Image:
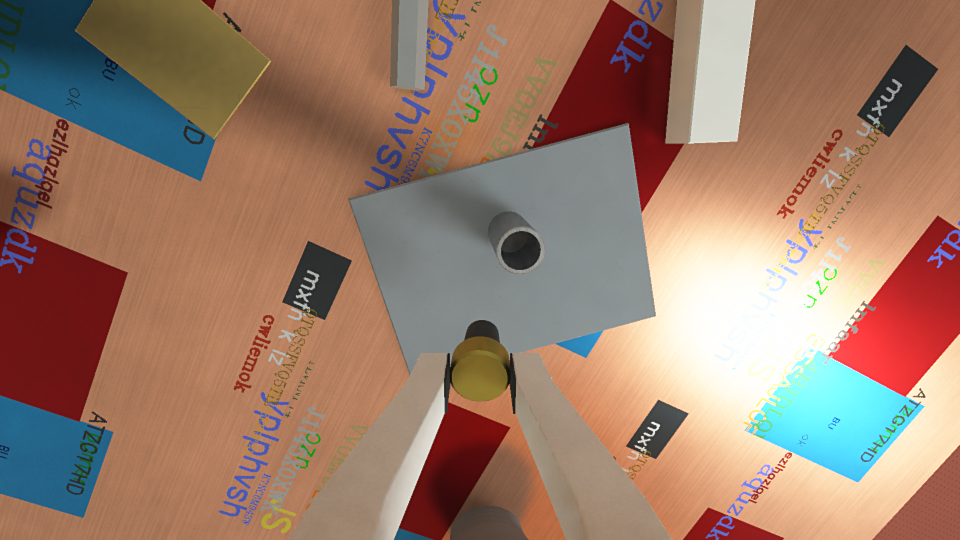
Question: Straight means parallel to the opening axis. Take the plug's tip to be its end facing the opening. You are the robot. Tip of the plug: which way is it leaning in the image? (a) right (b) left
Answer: a
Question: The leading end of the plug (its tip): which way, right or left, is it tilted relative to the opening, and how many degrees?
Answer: Right, 8°
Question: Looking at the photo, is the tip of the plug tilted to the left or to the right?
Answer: To the right.
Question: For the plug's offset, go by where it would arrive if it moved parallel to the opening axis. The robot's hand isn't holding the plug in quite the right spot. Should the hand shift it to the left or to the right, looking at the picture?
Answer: It should shift it to the right.
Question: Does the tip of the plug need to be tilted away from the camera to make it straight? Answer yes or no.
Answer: yes
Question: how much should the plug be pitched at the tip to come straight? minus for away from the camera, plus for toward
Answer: -3°
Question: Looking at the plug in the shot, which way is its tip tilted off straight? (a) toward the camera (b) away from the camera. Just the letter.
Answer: a
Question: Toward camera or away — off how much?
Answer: 26.6 mm away from the camera.
